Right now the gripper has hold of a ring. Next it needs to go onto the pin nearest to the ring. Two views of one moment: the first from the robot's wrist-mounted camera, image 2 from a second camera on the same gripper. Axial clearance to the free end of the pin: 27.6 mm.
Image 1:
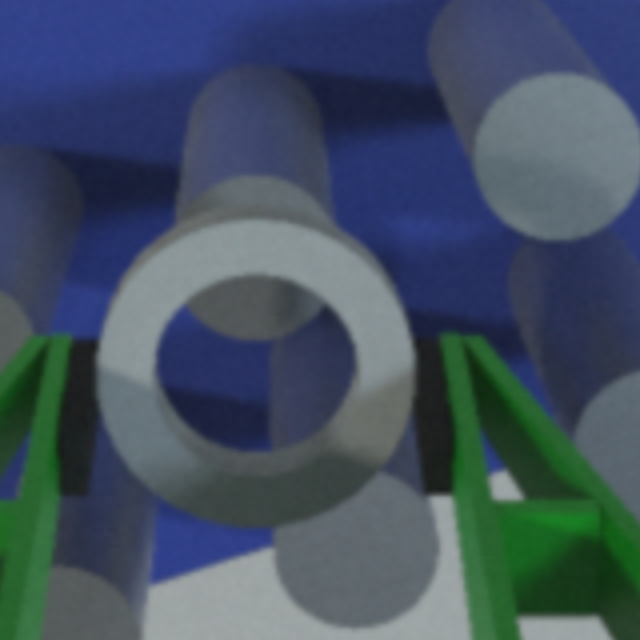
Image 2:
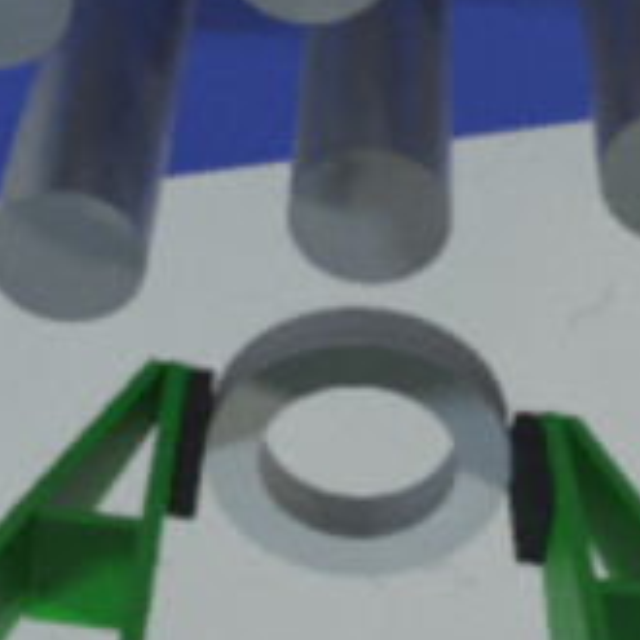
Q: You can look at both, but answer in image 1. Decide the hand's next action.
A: It's lined up and straight, so guide it straight on.
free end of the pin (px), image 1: x=254, y=258
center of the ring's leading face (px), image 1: x=256, y=354
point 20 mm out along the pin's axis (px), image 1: x=254, y=325
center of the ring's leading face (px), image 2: x=359, y=422
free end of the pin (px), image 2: x=369, y=218
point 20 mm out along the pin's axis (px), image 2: x=363, y=360
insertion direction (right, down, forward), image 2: [0.03, -0.48, 0.87]
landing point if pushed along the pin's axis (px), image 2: x=368, y=218
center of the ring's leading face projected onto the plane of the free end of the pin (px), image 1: x=256, y=257
